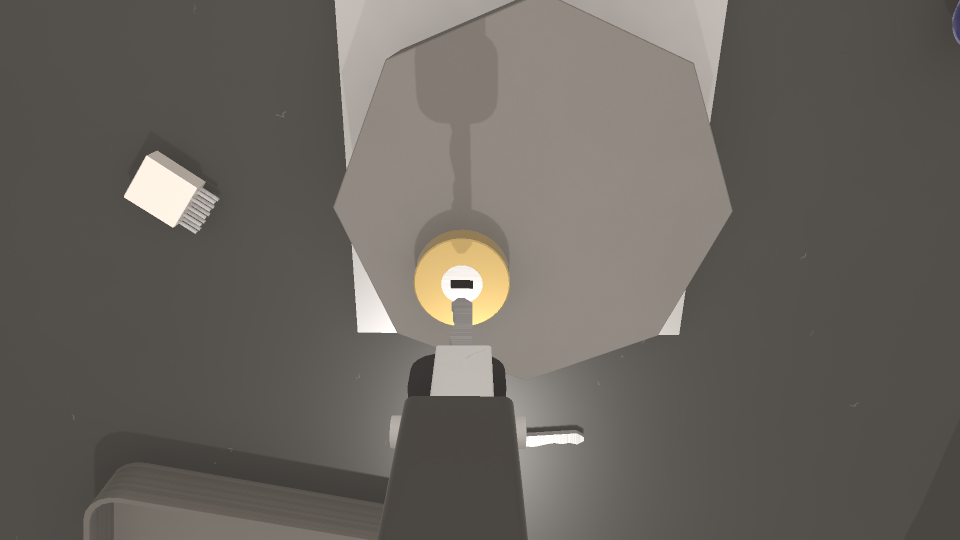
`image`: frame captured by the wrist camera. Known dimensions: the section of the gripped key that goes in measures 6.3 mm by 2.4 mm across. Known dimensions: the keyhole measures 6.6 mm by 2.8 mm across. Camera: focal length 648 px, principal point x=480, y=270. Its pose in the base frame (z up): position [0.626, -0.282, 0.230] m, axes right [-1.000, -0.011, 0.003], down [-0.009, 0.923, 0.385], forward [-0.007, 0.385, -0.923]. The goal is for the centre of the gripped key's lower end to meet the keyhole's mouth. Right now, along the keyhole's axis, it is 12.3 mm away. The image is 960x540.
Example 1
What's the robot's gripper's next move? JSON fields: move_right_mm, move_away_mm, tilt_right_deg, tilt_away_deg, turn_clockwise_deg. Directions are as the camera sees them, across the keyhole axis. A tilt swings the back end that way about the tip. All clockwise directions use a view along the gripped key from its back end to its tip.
{"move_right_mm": -0.1, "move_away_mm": 0.1, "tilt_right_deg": 0, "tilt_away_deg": 0, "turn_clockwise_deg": 0}
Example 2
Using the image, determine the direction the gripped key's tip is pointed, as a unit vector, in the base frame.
[0.00, 0.00, -1.00]
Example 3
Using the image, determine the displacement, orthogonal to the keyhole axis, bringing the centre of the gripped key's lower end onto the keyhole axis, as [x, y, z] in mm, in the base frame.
[0.1, 0.1, 0.0]
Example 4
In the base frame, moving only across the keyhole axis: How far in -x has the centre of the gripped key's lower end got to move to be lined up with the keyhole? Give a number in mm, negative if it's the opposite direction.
-0.1
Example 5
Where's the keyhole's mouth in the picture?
x=461, y=284
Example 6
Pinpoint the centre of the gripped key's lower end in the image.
x=461, y=301
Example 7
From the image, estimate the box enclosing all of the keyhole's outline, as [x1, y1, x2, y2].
[450, 280, 473, 288]
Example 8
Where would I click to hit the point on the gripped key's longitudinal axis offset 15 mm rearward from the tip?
x=460, y=327
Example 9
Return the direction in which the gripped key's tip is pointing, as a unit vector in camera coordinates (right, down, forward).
[-0.01, -0.39, 0.92]
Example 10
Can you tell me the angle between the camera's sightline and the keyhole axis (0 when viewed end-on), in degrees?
24
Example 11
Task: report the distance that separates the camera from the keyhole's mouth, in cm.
19.3 cm
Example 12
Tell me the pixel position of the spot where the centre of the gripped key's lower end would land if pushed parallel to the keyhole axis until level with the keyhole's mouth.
x=462, y=284
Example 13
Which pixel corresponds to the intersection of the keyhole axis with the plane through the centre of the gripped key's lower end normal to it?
x=460, y=302
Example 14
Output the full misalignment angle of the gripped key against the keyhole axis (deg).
0
